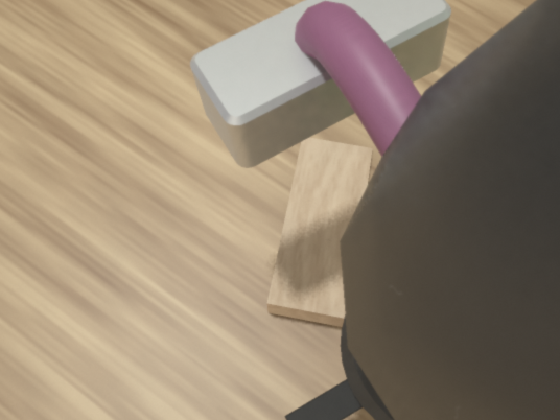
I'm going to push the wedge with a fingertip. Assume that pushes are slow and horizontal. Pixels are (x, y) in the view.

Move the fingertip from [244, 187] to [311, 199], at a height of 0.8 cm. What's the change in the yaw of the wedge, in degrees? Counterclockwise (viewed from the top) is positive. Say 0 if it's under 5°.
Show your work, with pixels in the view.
In the view, it goes mostly right.
The center of mass is at [319, 246].
The push's line passes above the center of mass.
Pushing right, above the center of mass, turns it clockwise.
Answer: -26
